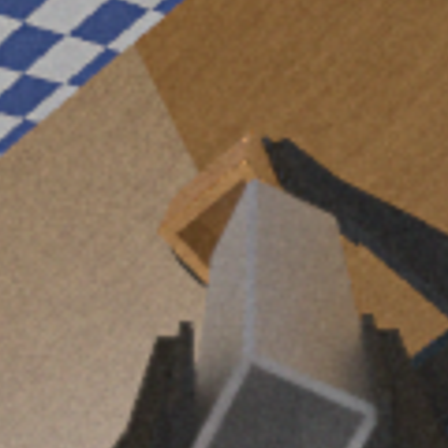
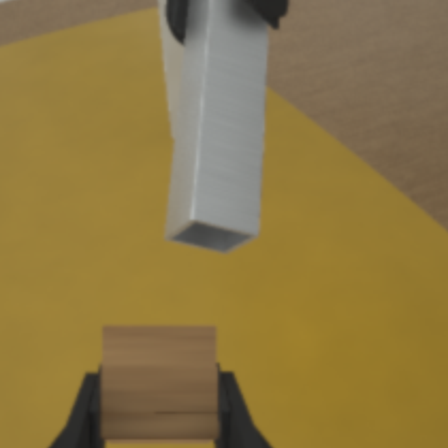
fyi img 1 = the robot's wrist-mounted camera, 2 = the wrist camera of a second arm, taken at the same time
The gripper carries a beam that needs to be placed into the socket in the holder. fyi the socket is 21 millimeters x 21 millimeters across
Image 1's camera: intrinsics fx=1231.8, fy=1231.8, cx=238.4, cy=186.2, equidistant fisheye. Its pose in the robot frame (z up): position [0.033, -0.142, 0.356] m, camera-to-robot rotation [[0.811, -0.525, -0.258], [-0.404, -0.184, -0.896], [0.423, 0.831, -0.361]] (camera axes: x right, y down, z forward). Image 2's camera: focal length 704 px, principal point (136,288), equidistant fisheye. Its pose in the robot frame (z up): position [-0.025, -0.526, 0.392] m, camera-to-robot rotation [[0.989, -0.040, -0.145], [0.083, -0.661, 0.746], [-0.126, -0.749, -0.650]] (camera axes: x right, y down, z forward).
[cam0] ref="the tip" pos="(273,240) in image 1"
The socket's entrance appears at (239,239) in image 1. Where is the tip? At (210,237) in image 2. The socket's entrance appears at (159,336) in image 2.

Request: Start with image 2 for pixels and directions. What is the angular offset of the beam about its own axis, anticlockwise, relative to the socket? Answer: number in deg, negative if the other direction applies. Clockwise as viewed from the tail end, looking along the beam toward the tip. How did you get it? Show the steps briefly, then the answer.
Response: Across its tip, its midline runs from (176,229) to (242,245)
Matched to the socket, that would run from (173,234) to (246,241)
So it's rolled about 22° anticlockwise
Answer: 22
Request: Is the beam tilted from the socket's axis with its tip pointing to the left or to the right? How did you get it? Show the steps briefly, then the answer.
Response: Tip at (210,237)
50 mm back along its center line: (222,81)
If it were straight, that would be at (203,80)
The difference has a component of 18.9 px to the right
At about 3.35 px/mm, that's 18.9 / 3.35 = 5.6 mm
Its tail end leans asin(5.6 / 50) = 6° that way, so its tip points to the left
Answer: Left
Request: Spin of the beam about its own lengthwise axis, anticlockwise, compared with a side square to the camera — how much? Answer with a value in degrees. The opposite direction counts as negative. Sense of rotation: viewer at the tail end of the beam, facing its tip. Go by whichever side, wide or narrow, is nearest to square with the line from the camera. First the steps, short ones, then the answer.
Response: Across its tip, its midline runs from (176,229) to (242,245)
Square to the camera, that would run from (173,234) to (247,241)
So it's rolled about 24° anticlockwise
Answer: 24
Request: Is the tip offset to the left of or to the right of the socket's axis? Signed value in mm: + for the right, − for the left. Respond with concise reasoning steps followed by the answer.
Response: Tip at (210,237), socket at (159,336)
Gap along the axis ≈ 27.2 mm
Pushed straight in, it lands at (213,336)
Its miss has a component of 54.3 px to the right
Scale that way ≈ 3.84 px/mm
Offset = 54.3 / 3.84 = 14.1 mm
Answer: 14.1
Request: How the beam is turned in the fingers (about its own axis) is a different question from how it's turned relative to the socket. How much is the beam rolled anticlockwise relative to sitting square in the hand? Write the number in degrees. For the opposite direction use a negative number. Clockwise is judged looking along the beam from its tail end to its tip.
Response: -28
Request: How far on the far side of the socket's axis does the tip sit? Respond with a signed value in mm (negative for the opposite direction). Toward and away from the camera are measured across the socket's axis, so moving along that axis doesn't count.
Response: 1.6
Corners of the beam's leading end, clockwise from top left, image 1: (251,176), (339,218), (295,301), (209,261)
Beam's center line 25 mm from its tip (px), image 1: (275,277)
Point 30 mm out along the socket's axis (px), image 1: (225,289)
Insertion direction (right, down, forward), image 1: [0.10, -0.31, 0.95]
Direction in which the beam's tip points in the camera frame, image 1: [0.02, -0.24, 0.97]
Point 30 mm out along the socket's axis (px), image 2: (158,227)
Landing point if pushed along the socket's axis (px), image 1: (282,198)
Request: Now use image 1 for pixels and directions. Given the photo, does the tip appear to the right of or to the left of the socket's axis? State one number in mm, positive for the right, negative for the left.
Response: 7.3
